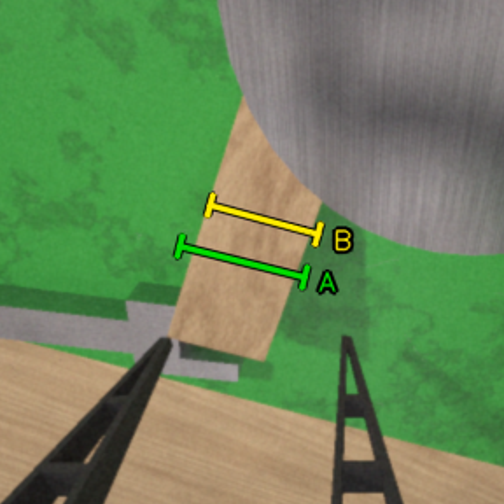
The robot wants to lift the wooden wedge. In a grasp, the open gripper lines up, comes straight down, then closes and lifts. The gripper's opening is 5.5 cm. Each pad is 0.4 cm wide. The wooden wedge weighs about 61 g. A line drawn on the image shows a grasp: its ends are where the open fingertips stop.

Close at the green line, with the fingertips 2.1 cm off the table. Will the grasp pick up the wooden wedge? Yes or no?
Yes
